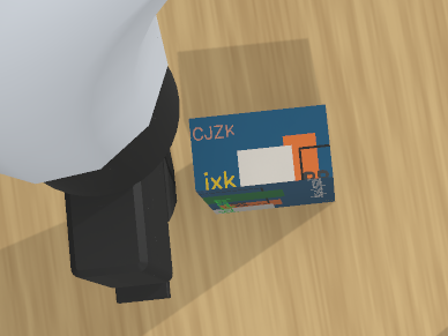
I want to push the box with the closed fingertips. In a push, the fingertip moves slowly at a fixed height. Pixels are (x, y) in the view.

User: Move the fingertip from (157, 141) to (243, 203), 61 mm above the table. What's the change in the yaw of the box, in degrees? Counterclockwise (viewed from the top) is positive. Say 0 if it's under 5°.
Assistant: 24
